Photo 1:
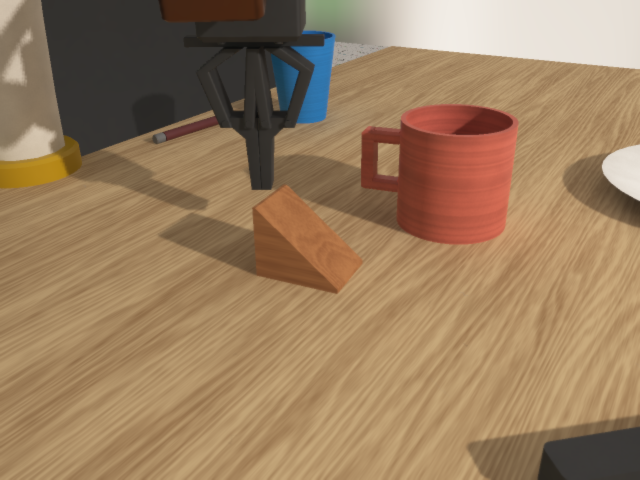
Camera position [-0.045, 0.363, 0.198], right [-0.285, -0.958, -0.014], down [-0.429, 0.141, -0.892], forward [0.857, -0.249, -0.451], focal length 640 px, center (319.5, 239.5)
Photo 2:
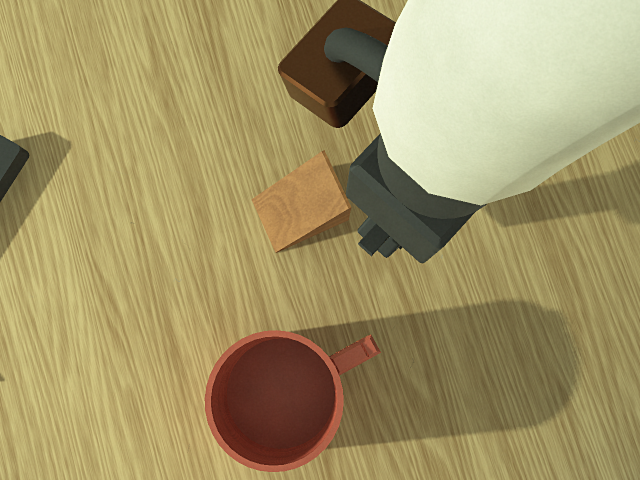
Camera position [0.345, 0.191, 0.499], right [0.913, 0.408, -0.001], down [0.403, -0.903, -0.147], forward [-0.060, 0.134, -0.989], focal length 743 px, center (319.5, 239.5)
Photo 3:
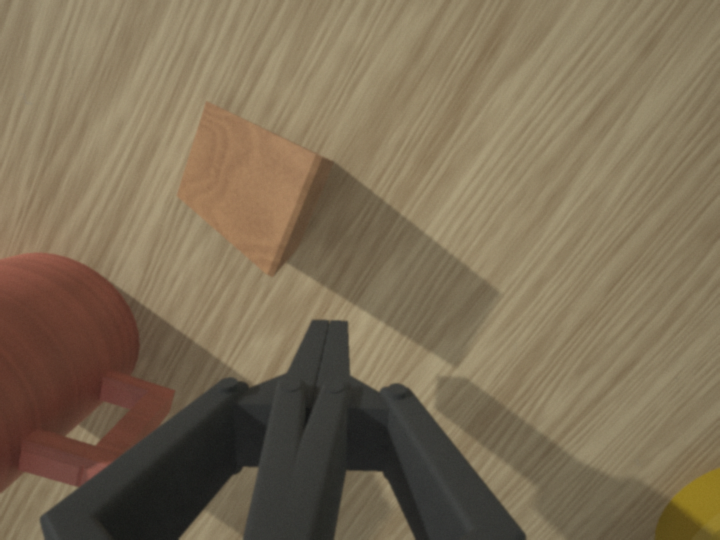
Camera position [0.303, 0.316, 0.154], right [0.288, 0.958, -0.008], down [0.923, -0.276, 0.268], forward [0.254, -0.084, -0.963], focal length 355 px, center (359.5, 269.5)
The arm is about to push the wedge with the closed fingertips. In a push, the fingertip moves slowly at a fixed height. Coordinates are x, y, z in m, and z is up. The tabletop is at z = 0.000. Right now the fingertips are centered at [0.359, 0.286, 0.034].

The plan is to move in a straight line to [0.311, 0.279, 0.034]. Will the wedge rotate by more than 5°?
Yes
